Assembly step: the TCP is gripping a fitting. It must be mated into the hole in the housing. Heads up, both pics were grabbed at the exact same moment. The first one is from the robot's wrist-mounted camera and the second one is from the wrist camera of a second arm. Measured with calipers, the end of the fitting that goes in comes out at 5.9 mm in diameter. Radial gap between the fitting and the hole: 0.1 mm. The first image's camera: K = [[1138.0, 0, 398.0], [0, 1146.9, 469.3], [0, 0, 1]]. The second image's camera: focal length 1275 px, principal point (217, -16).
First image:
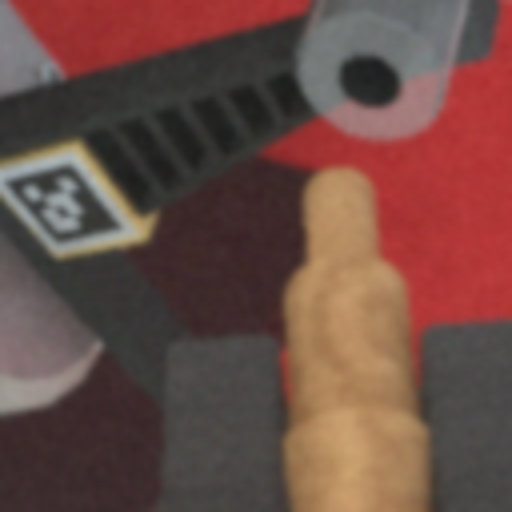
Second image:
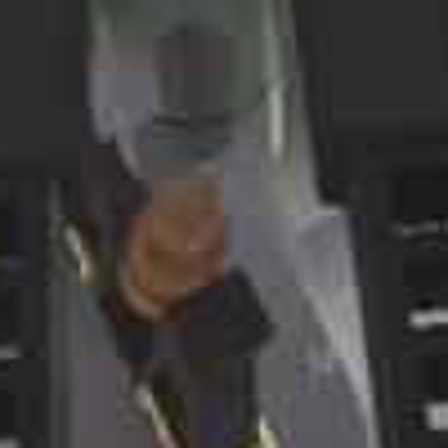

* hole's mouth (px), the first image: (369, 82)
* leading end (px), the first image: (339, 193)
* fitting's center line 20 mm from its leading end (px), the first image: (352, 377)
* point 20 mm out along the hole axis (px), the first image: (320, 240)
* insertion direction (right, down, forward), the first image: [0.19, -0.83, 0.53]
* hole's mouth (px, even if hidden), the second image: (200, 129)
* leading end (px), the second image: (192, 204)
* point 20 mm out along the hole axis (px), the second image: (207, 229)
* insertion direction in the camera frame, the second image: [-0.03, -0.58, -0.81]
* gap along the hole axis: 13.1 mm
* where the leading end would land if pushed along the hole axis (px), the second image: (185, 136)
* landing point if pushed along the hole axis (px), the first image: (369, 94)

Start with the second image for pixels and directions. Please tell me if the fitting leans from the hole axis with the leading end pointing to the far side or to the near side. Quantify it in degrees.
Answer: 14 degrees to the near side

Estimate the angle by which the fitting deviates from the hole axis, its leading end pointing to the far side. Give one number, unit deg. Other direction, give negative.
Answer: -14

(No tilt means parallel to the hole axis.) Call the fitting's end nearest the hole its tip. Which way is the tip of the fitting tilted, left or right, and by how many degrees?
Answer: Right, 6 degrees

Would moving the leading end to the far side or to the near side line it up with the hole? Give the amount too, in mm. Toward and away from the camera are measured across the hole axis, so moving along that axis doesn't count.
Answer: 0.6 mm to the far side

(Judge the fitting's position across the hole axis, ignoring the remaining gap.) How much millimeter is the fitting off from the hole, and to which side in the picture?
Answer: 1.3 mm to the left

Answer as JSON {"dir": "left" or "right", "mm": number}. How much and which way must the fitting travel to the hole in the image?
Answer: {"dir": "right", "mm": 1.3}

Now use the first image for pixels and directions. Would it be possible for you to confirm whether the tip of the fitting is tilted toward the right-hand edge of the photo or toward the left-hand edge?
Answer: It is tilted toward the left-hand edge.
